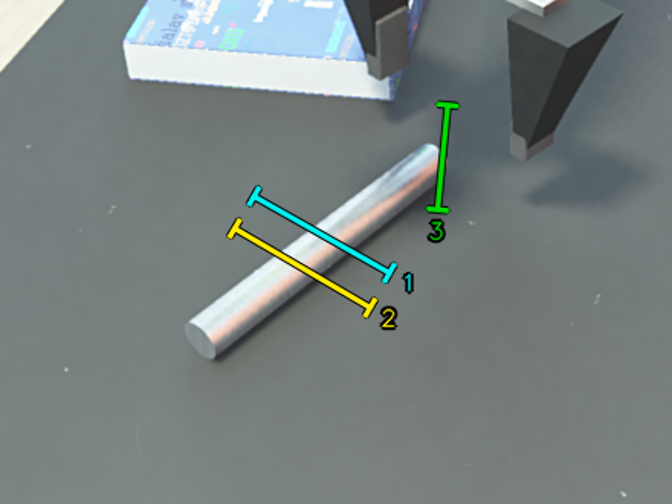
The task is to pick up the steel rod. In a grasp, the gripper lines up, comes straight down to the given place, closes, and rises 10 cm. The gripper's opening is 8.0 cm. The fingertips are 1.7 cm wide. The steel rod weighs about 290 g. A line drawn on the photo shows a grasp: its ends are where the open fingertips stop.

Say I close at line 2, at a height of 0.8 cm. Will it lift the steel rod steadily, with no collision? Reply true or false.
true
